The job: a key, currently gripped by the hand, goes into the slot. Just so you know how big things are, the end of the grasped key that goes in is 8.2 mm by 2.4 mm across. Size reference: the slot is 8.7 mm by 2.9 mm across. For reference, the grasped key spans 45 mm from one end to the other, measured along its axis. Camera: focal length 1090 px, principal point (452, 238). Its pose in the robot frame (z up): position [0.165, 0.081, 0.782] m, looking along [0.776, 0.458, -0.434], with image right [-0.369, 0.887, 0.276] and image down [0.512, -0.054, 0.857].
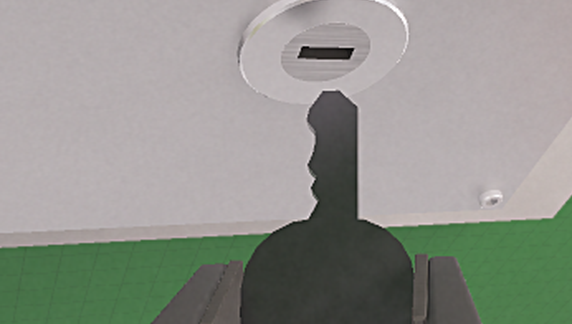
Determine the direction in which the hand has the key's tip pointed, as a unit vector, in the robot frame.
[-0.17, 0.19, -0.97]
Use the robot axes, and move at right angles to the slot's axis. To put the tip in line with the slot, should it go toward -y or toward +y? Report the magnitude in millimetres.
+y, 1 mm
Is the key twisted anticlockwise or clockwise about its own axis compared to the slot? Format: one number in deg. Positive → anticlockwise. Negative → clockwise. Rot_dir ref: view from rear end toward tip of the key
+24
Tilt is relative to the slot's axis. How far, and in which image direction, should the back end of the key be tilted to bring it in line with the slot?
14° to the right
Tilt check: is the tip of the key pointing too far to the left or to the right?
right
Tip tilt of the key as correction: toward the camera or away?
As correction, the tip should be tilted 4° away from the camera.
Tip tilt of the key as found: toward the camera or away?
As found, the tip is tilted 4° toward the camera.
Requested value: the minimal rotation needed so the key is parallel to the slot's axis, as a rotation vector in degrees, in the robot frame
[-11, -10, 0]
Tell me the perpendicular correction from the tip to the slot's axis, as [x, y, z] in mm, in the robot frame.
[0.0, 1.0, 0.0]
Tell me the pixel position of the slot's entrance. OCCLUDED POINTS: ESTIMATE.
(326, 53)
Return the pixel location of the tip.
(331, 94)
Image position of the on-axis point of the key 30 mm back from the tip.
(329, 281)
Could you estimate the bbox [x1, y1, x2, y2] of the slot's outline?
[296, 46, 354, 59]
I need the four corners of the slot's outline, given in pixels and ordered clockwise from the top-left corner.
(301, 46), (354, 47), (349, 59), (296, 58)
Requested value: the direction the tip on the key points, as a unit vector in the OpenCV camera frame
[-0.03, -0.93, 0.37]
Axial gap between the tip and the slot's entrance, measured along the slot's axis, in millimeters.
8 mm
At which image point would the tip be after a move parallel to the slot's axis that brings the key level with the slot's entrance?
(320, 53)
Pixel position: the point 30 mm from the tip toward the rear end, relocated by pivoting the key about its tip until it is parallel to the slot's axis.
(381, 267)
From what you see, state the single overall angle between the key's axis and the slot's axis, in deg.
15°
